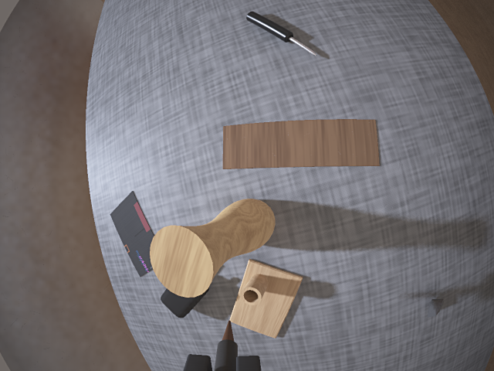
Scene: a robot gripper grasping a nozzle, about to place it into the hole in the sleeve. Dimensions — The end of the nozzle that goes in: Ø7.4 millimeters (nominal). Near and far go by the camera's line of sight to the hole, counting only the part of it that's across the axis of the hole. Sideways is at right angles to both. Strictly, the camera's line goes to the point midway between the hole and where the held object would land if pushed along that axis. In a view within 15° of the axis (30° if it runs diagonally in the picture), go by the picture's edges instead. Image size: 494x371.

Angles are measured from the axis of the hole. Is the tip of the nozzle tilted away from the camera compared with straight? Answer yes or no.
yes

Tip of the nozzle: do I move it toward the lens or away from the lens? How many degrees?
Toward the lens, 9°

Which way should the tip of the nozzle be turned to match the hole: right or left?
Right

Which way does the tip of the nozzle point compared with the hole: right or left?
Left

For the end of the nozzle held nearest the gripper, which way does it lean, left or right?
right

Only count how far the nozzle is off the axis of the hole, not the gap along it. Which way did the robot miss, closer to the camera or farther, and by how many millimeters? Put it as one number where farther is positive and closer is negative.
+1.6 mm

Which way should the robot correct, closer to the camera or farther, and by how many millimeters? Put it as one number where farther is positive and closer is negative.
-1.6 mm

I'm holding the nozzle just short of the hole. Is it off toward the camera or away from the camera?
It's off away from the camera.

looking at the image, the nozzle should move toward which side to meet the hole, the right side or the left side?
the right side

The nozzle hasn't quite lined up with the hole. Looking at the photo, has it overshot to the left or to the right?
It has overshot to the left.

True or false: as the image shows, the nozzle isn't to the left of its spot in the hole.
False
